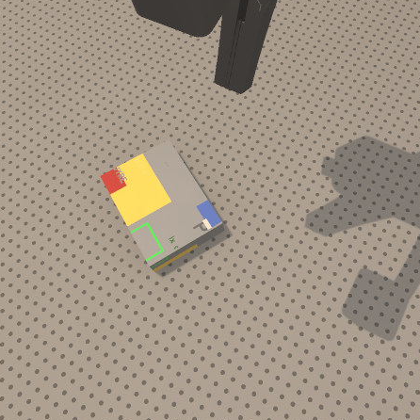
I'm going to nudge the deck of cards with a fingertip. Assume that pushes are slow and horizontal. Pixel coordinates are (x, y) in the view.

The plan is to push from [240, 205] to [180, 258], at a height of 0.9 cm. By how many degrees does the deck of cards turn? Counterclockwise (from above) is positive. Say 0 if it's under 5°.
-40
